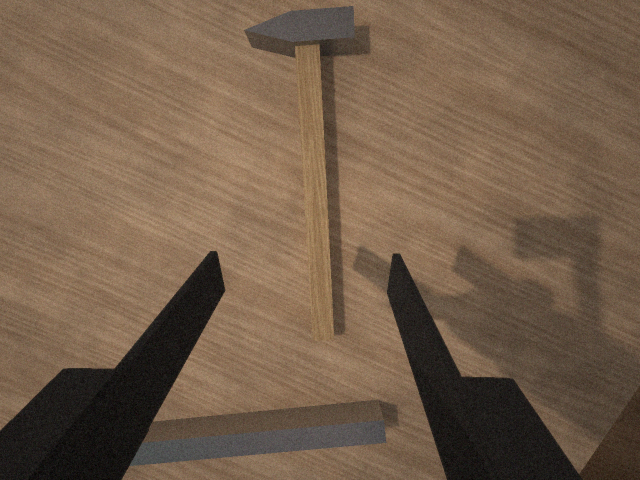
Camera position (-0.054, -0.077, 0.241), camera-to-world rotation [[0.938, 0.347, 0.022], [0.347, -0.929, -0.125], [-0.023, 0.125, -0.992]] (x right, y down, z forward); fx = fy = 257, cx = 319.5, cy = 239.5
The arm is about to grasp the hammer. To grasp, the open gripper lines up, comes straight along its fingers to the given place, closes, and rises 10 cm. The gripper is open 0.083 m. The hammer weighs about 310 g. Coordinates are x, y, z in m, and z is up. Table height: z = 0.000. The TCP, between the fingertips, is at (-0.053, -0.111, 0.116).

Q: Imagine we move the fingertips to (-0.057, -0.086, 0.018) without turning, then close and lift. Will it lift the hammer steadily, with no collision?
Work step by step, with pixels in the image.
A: Open fingertips: (271, 215) and (367, 215)
Their height above the table: 0.018 m
Way in: clear.
The fingers overlap it by 0.003 m from their tips.
Width at the pads: 0.019 m
Once gripped, the pads press on it about 10° from head-on.
Weight: about 310 g
Center of mass: (311, 64)
That's more twist than the pads can resist.
Answer: No.
